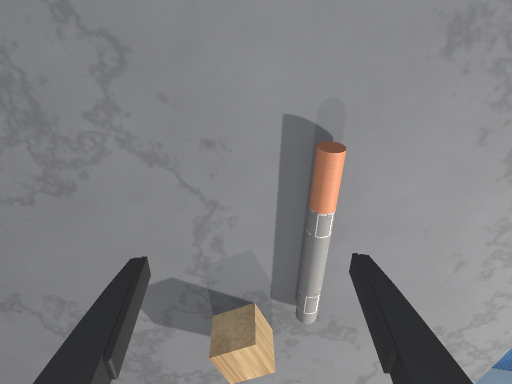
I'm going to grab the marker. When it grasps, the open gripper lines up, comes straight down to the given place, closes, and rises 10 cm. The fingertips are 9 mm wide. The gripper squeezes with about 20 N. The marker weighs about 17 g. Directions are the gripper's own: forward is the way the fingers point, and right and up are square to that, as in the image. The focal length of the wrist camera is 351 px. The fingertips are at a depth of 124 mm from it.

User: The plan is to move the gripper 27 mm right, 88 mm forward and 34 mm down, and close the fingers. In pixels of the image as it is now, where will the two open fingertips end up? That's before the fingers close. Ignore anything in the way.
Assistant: (236, 205) and (351, 203)

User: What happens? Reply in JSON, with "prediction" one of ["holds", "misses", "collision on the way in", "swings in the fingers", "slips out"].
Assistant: {"prediction": "holds"}
